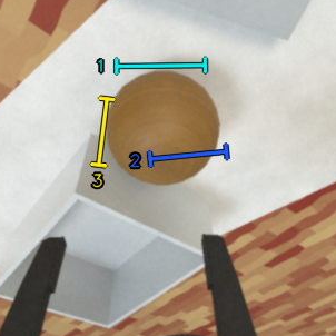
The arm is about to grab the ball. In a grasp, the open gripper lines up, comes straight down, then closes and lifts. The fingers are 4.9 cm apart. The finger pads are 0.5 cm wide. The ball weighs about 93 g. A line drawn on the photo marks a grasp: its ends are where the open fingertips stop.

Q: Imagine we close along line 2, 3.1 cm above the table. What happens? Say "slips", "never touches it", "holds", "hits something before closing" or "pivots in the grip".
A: hits something before closing
